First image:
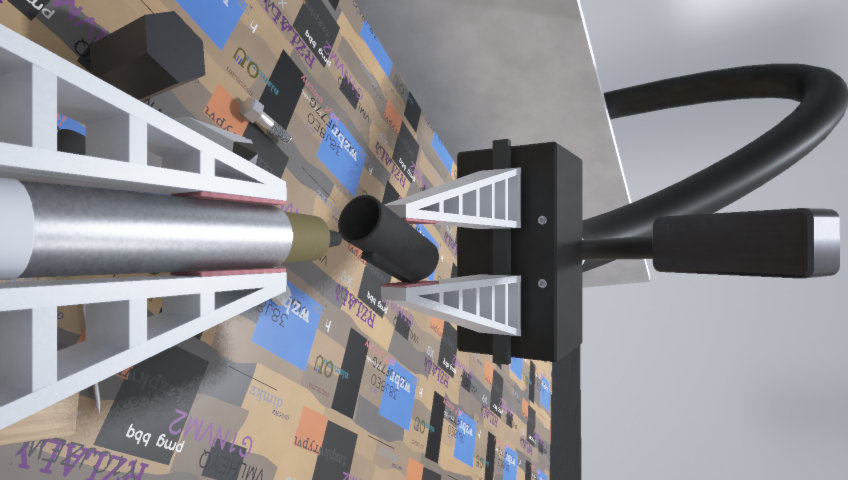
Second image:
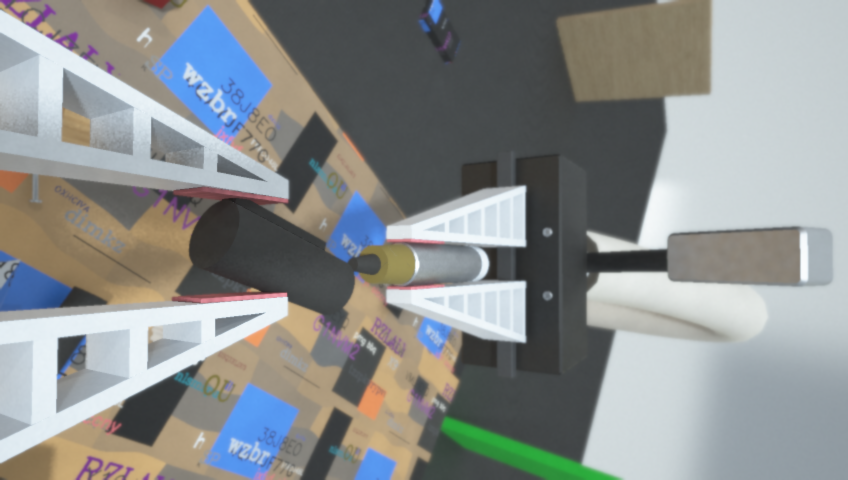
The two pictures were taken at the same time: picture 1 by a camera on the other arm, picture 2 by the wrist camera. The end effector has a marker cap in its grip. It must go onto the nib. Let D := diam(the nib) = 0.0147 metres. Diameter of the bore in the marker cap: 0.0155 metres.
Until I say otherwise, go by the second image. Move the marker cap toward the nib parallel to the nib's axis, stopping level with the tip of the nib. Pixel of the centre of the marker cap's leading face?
(354, 286)
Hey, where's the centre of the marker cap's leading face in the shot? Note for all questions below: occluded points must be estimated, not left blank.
(332, 287)
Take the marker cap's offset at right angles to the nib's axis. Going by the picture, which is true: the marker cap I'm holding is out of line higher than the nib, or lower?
lower
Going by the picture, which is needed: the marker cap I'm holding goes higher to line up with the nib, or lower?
higher
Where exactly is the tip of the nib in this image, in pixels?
(352, 264)
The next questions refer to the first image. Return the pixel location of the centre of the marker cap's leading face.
(359, 218)
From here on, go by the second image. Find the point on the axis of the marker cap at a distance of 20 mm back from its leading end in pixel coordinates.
(285, 266)
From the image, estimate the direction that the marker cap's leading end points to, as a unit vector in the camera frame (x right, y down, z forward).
[0.51, 0.35, 0.79]
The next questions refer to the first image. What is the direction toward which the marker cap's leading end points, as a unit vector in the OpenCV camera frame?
[-0.46, -0.33, -0.83]
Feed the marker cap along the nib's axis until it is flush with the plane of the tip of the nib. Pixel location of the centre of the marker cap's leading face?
(338, 216)
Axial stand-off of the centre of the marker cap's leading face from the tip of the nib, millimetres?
10.5 mm
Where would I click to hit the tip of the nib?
(336, 238)
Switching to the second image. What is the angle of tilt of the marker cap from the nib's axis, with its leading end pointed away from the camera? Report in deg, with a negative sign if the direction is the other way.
-1.0
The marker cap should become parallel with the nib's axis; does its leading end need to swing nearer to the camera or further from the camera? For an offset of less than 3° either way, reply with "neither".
neither
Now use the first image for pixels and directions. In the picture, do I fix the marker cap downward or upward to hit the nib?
Fix it downward in the picture.
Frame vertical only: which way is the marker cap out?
Toward the top
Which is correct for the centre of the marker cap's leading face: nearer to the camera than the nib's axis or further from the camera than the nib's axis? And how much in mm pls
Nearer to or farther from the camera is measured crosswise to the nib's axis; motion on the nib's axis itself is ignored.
0.3 mm nearer
